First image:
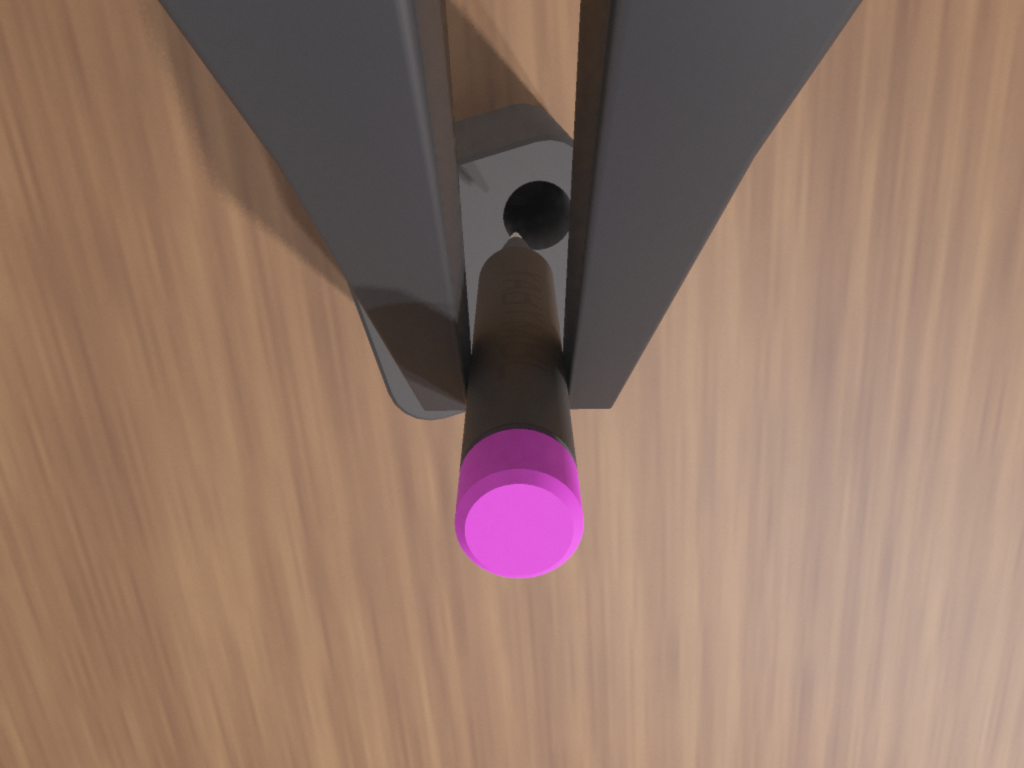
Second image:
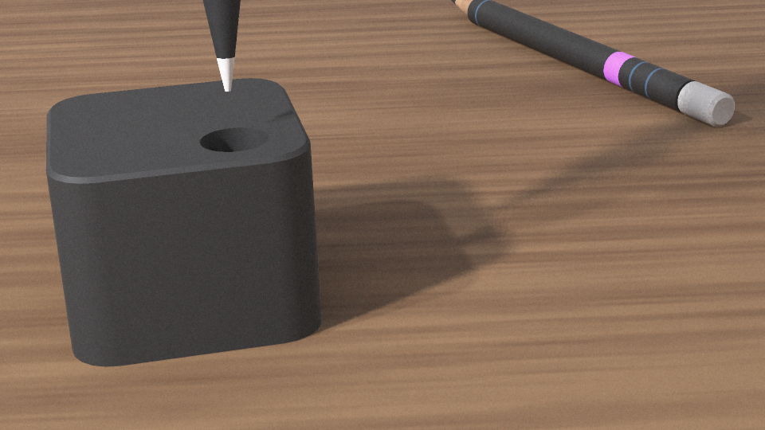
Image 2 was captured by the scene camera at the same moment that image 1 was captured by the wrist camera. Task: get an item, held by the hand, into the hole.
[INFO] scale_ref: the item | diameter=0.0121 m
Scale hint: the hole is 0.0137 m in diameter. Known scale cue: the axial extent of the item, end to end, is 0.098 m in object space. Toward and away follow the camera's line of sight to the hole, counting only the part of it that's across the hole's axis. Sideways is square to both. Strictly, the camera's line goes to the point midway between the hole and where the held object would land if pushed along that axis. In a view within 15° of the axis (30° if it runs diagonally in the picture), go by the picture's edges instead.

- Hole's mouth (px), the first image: (538,215)
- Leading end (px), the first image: (515,235)
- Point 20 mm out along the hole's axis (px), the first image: (553,245)
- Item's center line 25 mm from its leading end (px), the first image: (516,278)
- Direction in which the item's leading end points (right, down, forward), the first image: [0.00, -0.42, 0.91]
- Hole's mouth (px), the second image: (234,139)
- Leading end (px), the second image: (228,90)
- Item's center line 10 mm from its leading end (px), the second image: (224,41)
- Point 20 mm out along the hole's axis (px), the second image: (225,42)
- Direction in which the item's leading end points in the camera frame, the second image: [0.03, 0.96, 0.29]
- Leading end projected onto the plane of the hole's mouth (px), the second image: (231,130)
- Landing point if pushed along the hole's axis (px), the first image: (510,223)
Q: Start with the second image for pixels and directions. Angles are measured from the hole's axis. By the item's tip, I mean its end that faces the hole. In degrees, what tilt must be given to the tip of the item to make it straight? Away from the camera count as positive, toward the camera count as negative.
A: +6°
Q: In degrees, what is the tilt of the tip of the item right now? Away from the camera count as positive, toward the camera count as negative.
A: -6°
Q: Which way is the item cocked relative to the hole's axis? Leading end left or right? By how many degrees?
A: 1° left
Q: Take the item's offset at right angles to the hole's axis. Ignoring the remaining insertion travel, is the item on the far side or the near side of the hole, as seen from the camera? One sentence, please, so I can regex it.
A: It is on the far side.
